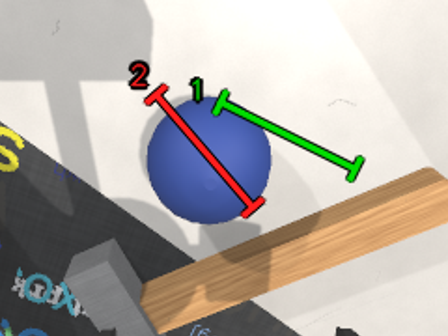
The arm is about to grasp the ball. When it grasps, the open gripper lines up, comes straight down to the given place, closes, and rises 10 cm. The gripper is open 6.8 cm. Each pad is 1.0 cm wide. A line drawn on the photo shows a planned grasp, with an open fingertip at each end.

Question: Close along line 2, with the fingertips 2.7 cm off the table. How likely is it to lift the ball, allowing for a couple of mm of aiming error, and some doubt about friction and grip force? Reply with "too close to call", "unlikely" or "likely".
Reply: likely
